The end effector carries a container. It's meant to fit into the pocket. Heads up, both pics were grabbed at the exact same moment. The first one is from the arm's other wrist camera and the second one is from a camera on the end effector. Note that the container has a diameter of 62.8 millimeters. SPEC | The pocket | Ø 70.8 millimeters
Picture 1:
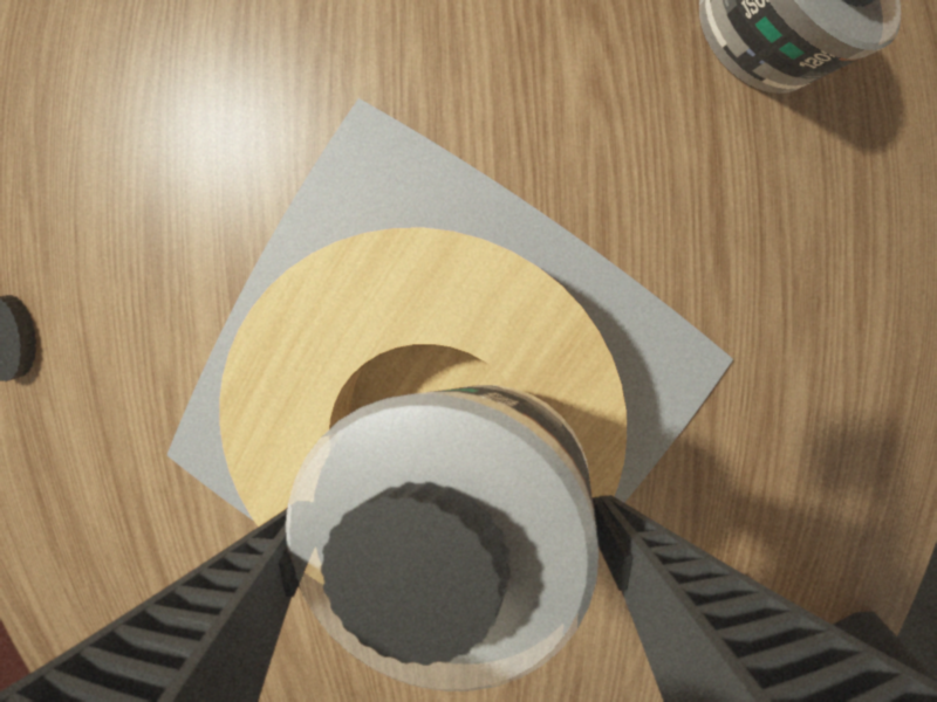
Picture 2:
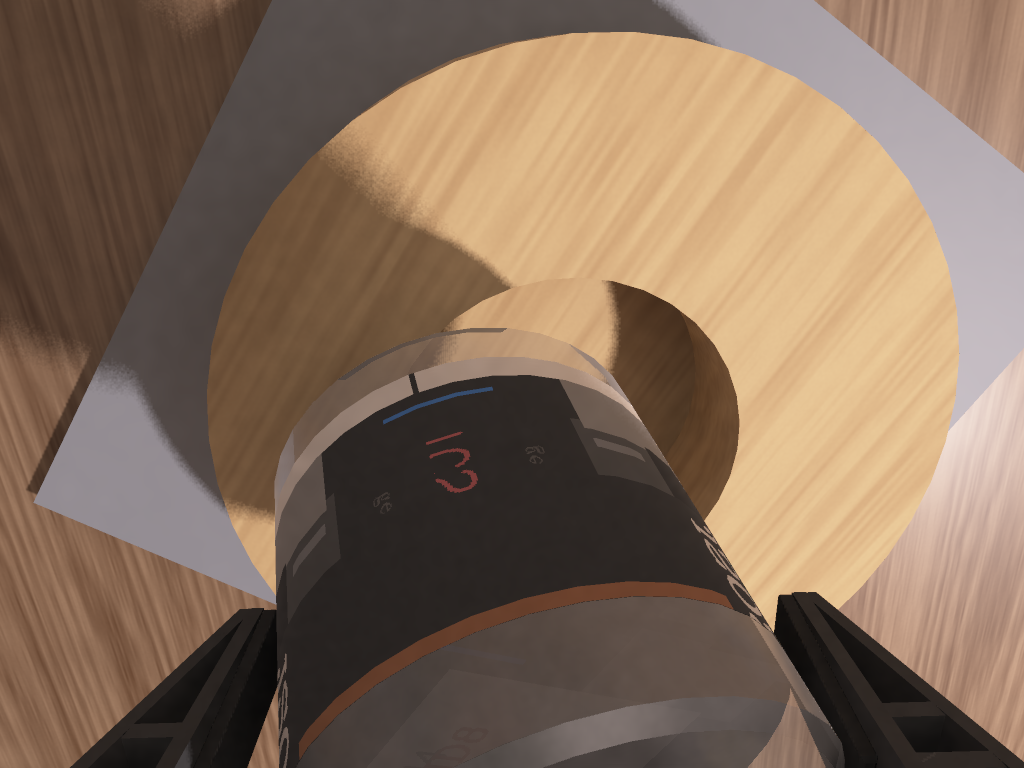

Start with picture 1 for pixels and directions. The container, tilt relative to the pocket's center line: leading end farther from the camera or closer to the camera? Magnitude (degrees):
Farther, 11 deg
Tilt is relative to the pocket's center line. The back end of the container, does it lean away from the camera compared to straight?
No
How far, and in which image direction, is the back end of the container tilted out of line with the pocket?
12° to the left
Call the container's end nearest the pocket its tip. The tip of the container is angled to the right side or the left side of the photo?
It is angled to the right side.
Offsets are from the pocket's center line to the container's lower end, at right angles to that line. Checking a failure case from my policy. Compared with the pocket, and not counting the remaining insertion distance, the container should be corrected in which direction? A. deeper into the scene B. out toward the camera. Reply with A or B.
B
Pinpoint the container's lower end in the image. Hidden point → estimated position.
(488, 484)
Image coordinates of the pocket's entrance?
(427, 444)
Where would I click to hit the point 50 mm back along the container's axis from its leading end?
(448, 534)
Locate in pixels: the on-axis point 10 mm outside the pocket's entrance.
(423, 456)
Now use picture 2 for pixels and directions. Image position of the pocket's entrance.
(566, 449)
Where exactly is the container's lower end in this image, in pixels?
(462, 476)
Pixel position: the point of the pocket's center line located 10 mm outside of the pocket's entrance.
(574, 474)
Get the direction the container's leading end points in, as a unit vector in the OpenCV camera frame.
[-0.25, -0.57, 0.78]
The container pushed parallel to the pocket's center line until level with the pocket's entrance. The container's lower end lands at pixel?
(460, 429)
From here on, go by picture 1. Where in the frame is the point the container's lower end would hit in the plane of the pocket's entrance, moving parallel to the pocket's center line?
(488, 461)
